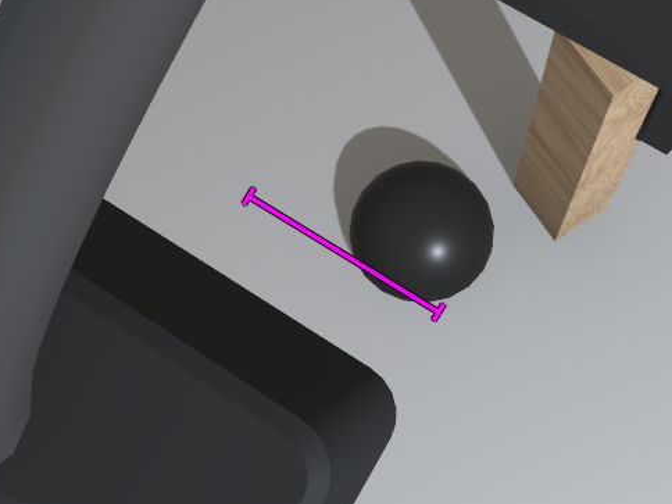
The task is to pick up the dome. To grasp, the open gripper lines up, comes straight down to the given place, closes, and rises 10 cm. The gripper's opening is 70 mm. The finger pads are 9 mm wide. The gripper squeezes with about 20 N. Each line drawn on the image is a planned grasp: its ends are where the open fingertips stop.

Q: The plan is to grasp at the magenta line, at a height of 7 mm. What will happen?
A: A finger catches its edge, and pushes it aside.
